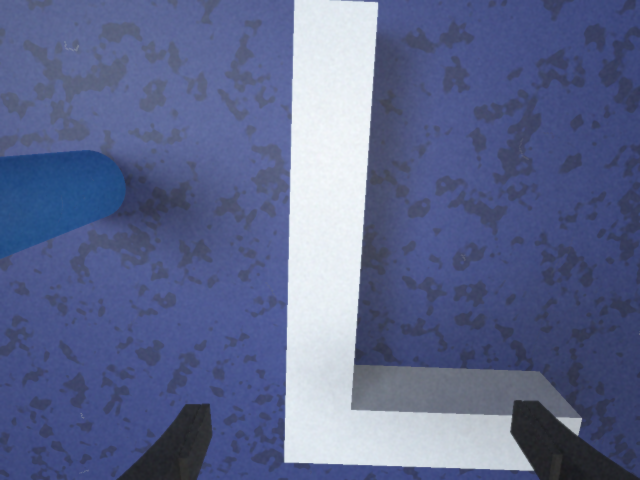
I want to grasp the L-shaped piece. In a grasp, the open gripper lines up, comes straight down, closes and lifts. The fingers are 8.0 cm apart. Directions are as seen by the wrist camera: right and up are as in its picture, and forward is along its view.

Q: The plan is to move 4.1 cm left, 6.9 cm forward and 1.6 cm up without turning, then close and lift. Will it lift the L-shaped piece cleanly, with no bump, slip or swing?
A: No.

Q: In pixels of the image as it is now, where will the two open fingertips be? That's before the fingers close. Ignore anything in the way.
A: (157, 313) and (342, 311)
